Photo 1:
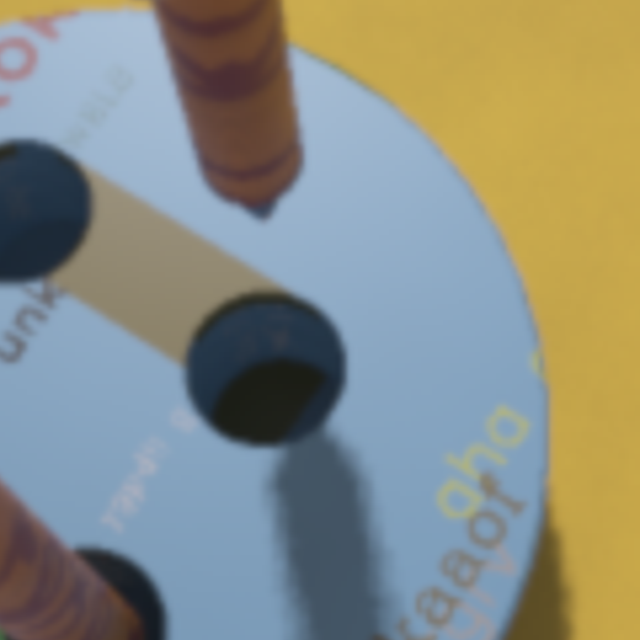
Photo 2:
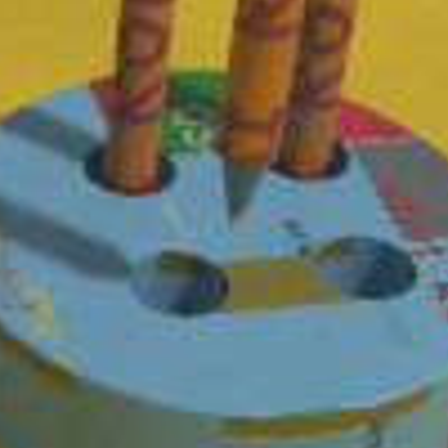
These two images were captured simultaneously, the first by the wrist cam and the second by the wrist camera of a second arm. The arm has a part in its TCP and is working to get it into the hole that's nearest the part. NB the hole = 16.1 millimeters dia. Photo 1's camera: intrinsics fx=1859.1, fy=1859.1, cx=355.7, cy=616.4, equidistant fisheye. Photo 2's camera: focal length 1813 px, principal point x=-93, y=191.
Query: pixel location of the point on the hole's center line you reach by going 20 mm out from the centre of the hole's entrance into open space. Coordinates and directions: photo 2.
x=191, y=181

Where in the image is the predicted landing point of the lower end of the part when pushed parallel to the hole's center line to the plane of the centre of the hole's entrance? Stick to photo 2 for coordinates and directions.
x=220, y=315

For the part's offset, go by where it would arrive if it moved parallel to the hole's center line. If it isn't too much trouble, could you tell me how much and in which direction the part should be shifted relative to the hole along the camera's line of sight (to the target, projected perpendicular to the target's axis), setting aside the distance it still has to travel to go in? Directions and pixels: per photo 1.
9 mm toward the camera

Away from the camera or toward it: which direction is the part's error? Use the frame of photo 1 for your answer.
Away from the camera.

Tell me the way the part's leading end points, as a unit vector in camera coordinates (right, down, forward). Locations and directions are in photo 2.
[-0.01, 0.80, 0.60]

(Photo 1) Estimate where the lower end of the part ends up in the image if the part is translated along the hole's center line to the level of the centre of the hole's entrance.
x=276, y=276

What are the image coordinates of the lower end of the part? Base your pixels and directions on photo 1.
x=264, y=219

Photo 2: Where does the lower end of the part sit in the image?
x=233, y=232

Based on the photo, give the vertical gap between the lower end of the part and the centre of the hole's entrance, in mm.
16 mm

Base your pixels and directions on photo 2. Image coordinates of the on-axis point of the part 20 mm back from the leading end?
x=250, y=121

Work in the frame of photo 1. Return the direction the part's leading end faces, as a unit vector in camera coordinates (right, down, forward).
[0.03, 0.14, 0.99]

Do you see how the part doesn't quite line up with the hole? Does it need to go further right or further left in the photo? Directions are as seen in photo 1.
It needs to go further left.

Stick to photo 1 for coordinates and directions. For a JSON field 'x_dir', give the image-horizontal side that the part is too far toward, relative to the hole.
right

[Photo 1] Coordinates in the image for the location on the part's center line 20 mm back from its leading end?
x=245, y=134

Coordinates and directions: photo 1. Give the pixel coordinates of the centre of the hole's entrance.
x=265, y=368

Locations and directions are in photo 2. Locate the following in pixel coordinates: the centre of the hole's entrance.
x=178, y=283
